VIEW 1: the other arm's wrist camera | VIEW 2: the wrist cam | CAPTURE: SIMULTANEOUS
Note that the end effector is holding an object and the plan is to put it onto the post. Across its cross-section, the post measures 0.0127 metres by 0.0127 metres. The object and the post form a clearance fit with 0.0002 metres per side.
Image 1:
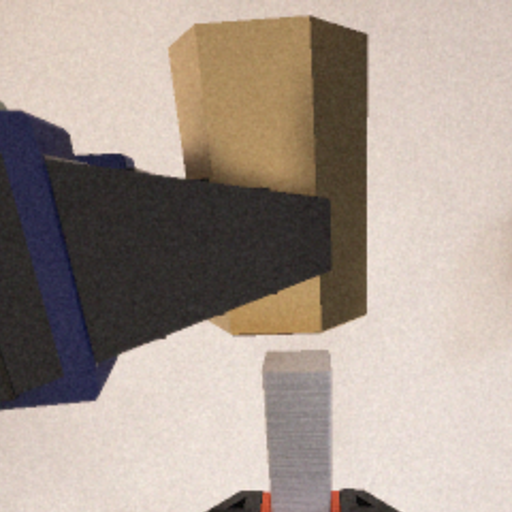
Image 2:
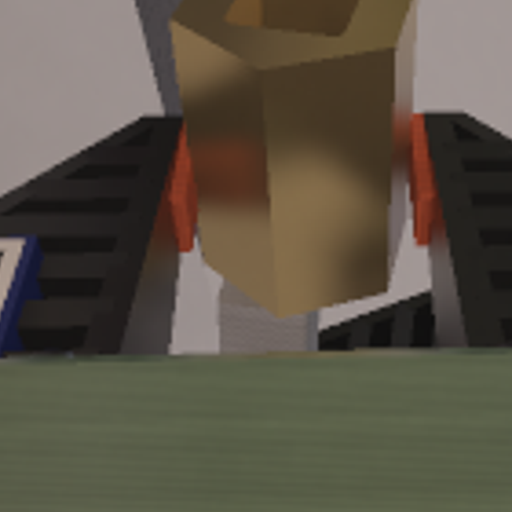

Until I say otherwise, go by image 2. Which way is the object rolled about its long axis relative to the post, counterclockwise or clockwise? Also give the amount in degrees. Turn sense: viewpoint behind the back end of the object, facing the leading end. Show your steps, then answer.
Across its leading end, its midline runs from (221, 227) to (397, 255)
Matched to the post, that would run from (219, 232) to (398, 251)
So it's rolled about 4° clockwise
Final answer: Clockwise, 4°

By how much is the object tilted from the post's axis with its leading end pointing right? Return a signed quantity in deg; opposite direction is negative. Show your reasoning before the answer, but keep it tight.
Leading end at (308, 241)
30 mm back along its center line: (300, 52)
If it were straight, that would be at (314, 49)
The difference has a component of 14.2 px left
At about 8.82 px/mm, that's 14.2 / 8.82 = 1.6 mm
Its back end leans asin(1.6 / 30) = 3° that way, so its leading end points right
Final answer: +3

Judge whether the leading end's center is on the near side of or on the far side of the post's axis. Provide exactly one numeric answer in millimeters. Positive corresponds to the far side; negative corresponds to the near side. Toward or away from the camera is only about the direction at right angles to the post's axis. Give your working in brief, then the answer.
Image 2: leading end at (308, 241), post at (271, 275)
Image 1: leading end at (285, 318), post at (297, 360)
Let g be the gap along the axis, d the offset away from image 2's camera, and s the offset to the right in image 2
s ≈ 4.9 mm
In image 2 it looks 4.5 mm out along the axis: 0.7 g + 0.71 d - 0.02 s = 4.5
In image 1 it looks -1.8 mm across the axis (right is positive): 0.99 d + 0.15 s = -1.8
Solving: g = 9.2 mm, d = -2.6 mm
Final answer: -2.6

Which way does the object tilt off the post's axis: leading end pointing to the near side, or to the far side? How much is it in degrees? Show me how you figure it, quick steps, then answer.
If it were straight, the object would be seen about 46° from end-on
It's seen about 45° from end-on
Its back end leans 46 - 45 = 1° to the near side, so its leading end points to the far side
Final answer: Far side, 1°
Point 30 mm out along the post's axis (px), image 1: (290, 175)
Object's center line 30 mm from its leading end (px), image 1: (270, 103)
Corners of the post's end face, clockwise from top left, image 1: (266, 350), (329, 349), (331, 371), (261, 372)
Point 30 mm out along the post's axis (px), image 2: (271, 101)
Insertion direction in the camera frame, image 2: [-0.06, 0.78, 0.62]
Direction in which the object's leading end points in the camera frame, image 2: [-0.01, 0.77, 0.64]
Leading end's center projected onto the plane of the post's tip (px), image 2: (306, 289)
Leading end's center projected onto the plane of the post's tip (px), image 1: (287, 370)
